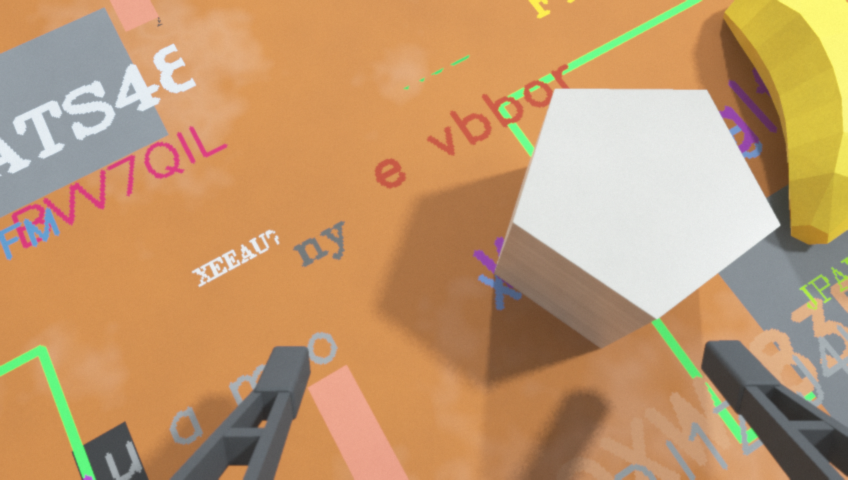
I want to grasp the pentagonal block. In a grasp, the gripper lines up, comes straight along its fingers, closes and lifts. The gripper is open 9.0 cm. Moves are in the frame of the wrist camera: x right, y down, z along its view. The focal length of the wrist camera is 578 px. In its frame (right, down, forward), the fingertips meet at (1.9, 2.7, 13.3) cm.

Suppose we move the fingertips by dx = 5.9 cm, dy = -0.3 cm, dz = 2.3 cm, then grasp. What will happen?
A finger catches its edge, and pushes it aside.
